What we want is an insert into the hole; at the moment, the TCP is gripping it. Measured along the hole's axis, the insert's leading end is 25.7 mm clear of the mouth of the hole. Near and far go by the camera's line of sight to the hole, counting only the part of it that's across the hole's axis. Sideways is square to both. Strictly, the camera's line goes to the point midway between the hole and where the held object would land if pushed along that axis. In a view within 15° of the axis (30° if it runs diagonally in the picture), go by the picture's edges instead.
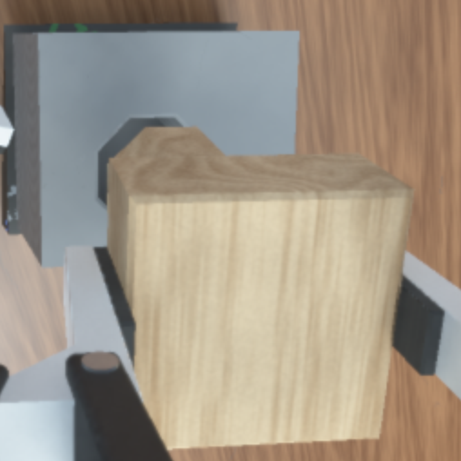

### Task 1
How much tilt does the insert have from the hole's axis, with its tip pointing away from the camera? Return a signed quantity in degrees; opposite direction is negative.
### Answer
1

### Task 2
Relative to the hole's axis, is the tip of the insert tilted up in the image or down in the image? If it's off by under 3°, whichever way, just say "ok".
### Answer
up

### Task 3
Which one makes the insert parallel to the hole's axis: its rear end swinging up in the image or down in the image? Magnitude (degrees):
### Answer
up, 9°

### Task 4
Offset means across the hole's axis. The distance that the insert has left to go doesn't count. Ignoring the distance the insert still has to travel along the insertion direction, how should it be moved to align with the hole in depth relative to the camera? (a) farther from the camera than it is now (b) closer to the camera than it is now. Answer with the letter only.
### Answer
a
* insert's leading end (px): x=168, y=186
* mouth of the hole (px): x=152, y=173
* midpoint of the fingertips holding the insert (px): x=227, y=270
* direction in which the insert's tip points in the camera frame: [-0.10, -0.32, 0.94]
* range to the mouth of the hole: 23.1 cm
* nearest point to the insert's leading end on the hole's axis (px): x=183, y=190
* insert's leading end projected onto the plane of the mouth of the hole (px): x=139, y=170
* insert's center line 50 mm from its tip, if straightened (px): x=251, y=234
